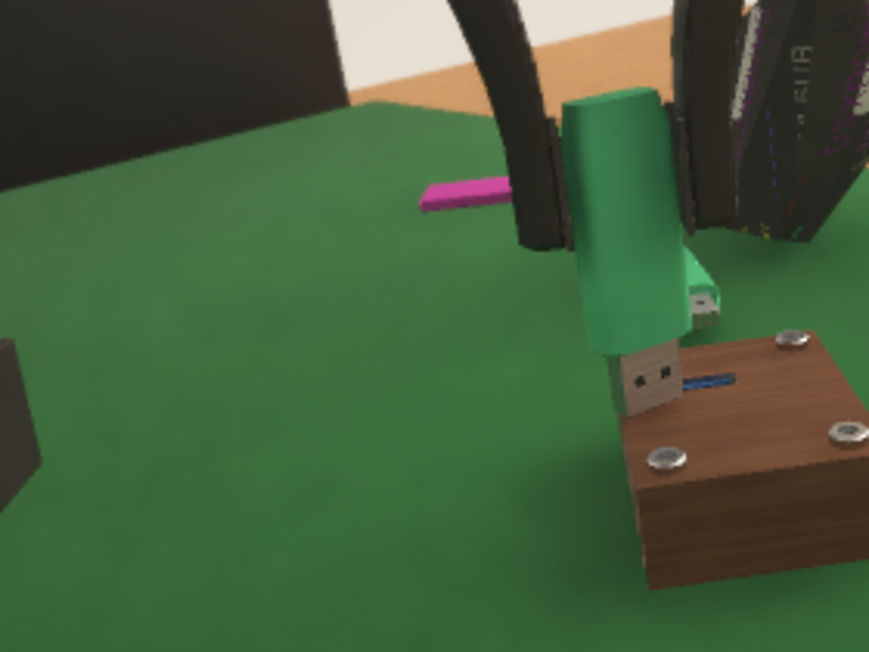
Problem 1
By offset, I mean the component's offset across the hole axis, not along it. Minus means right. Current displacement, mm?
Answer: 9.8 mm
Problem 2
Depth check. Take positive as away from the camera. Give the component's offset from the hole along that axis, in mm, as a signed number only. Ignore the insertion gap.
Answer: -10.5
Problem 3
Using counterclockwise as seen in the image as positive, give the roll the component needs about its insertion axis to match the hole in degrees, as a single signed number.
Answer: -28
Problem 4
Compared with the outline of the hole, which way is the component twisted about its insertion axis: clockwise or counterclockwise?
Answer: It's twisted counterclockwise.
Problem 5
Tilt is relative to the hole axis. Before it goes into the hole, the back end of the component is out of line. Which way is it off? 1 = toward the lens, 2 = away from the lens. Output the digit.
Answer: 2
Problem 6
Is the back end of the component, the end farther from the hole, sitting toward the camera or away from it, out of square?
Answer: Away from it
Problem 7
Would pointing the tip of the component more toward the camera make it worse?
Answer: Yes
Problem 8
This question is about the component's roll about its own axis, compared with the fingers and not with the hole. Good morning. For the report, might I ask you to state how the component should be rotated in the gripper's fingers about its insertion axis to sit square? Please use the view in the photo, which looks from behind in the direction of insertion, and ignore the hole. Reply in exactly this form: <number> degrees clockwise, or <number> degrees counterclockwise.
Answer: 28 degrees clockwise
